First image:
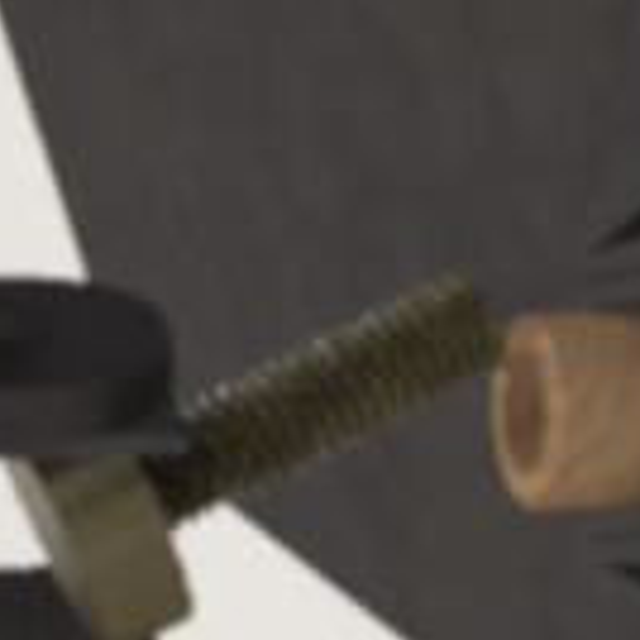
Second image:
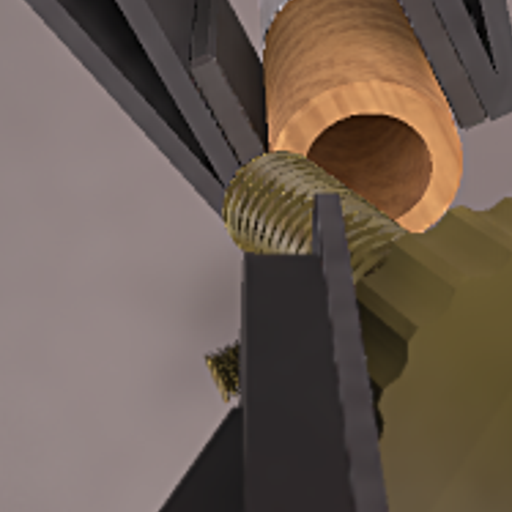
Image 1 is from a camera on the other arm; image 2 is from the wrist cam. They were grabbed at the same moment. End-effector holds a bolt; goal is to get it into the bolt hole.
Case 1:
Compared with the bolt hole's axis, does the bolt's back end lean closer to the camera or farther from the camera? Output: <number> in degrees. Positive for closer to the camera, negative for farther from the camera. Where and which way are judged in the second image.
7
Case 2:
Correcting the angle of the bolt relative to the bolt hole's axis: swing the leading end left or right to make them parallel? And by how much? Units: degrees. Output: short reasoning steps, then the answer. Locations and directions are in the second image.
Leading end at [272, 202]
30 mm back along its center line: [499, 386]
If it were straight, that would be at [292, 489]
The difference has a component of 219.4 px right
At about 19.33 px/mm, that's 219.4 / 19.33 = 11.4 mm
Its back end leans asin(11.4 / 30) = 22° that way, so its leading end points left
So: Right, 22°
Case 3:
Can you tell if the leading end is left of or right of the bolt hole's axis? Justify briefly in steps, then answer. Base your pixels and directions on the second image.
Leading end at [272, 202], bolt hole at [367, 170]
Gap along the axis ≈ 3.6 mm
Pushed straight in, it lands at [270, 177]
Its miss has a component of 97.2 px left
Scale that way ≈ 13.84 px/mm
Offset = 97.2 / 13.84 = 7.0 mm
So: Left
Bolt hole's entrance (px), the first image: [523, 412]
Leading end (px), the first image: [483, 319]
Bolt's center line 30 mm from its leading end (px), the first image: [101, 506]
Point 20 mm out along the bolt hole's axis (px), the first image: [251, 423]
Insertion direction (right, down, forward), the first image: [0.97, -0.05, 0.22]
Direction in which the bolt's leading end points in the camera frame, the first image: [0.88, -0.44, 0.18]
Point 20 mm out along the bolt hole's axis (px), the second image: [398, 329]
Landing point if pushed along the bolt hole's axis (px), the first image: [532, 318]
